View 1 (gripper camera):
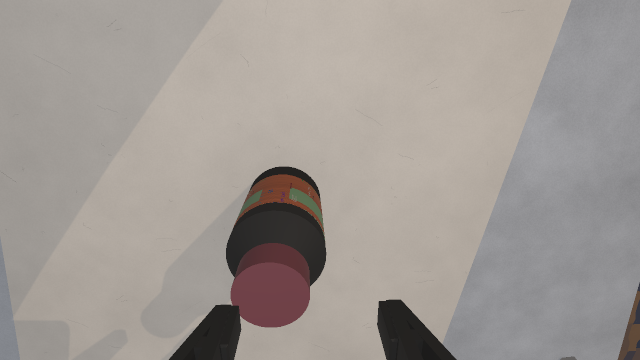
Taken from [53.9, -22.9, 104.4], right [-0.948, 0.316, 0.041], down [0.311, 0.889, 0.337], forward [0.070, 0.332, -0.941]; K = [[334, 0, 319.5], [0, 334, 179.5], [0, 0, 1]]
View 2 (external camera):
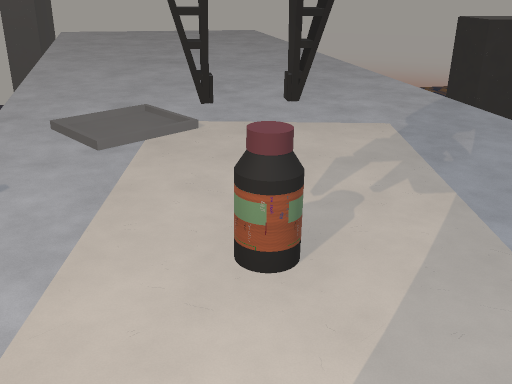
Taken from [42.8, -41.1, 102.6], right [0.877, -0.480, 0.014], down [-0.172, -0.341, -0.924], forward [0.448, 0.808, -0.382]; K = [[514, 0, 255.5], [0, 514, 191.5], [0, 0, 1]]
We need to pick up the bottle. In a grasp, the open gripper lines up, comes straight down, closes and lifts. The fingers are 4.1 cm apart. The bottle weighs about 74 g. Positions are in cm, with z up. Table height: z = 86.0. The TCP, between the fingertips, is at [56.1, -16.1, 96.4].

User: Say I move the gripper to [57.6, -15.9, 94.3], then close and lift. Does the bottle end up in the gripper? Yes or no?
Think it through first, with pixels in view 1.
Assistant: Open fingertips: [215, 291] and [328, 287]
Their height above the table: 8.3 cm
Way in: clear.
The fingers overlap it by 0.4 cm from their tips.
Width at the pads: 2.7 cm
Once gripped, the pads press on it head-on.
Weight: about 74 g
Center of mass: [280, 230], 0.0 cm horizontally from the middle of where it's gripped
The pads can hold that.
Answer: Yes
